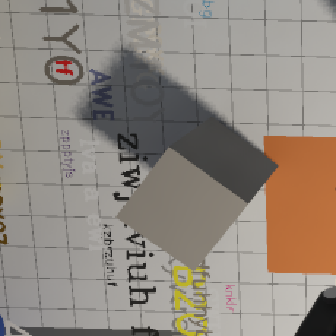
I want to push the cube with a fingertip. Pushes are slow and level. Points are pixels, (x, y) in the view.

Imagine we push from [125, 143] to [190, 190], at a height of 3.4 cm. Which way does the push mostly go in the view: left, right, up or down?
right

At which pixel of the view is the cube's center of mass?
[203, 189]

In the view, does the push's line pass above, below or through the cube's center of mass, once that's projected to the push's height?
Through it

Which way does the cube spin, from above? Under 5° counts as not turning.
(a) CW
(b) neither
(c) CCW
b
